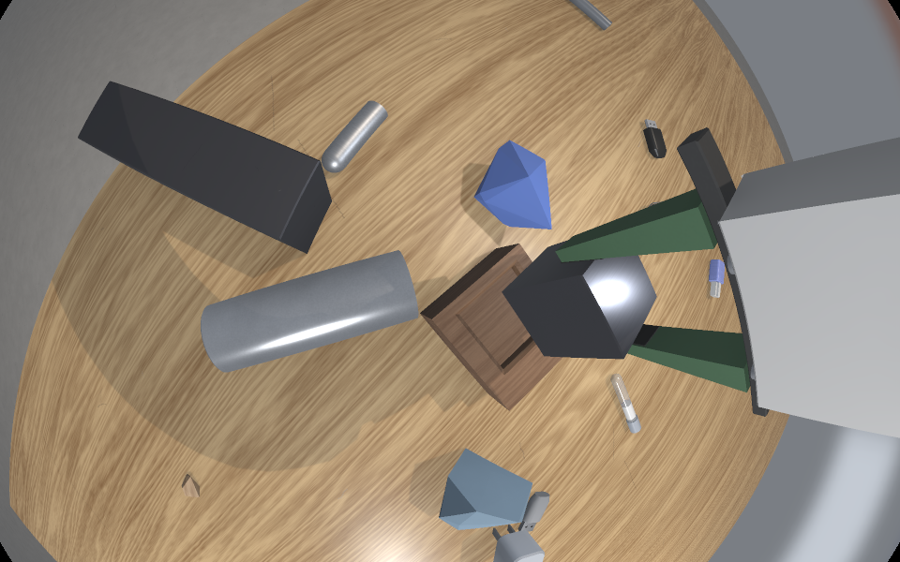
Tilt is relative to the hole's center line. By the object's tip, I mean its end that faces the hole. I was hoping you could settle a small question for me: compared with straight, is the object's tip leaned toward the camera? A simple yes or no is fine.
Yes
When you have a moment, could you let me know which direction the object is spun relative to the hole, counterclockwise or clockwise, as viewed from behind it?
Clockwise
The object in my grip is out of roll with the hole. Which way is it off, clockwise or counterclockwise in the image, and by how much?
Clockwise, by 3.0°.
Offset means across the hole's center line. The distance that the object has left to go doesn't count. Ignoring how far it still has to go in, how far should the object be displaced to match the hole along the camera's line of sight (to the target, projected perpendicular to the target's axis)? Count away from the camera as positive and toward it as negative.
-9.7 mm
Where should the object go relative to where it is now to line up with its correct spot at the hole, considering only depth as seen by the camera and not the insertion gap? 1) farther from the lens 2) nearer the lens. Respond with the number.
2
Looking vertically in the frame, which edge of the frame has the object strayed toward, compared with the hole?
The top edge
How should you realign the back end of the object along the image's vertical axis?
Tilt it down
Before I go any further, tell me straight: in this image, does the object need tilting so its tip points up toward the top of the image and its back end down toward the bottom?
Yes
